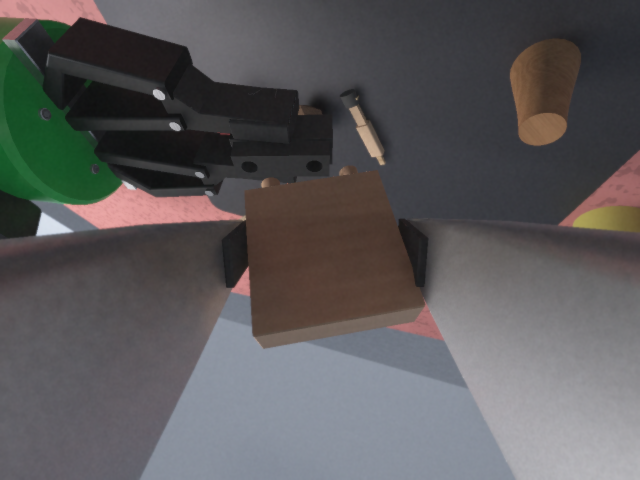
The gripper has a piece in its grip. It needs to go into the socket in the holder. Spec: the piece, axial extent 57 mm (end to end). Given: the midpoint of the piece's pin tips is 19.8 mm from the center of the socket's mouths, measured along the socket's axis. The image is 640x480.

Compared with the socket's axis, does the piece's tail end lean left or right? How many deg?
Right, 9 degrees
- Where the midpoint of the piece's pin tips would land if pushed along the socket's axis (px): (310, 138)
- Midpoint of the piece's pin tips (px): (309, 176)
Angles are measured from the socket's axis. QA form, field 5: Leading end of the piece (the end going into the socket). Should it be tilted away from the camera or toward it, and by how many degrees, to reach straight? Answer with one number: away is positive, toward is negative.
-3°
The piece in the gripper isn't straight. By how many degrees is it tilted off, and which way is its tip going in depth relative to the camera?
3°, tip away from the camera
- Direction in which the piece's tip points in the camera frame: [-0.17, -0.84, 0.52]
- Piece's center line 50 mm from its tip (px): (335, 304)
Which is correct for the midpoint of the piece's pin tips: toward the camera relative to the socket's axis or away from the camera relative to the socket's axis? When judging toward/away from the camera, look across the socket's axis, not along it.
Toward
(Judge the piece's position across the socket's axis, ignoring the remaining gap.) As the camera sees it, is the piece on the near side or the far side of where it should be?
the near side
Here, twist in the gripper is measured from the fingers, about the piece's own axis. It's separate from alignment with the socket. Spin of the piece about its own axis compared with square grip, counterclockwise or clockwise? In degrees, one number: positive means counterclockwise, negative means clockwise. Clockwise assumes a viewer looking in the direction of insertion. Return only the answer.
1
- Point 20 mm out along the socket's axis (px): (279, 203)
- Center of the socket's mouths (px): (281, 166)
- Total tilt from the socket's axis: 10 degrees
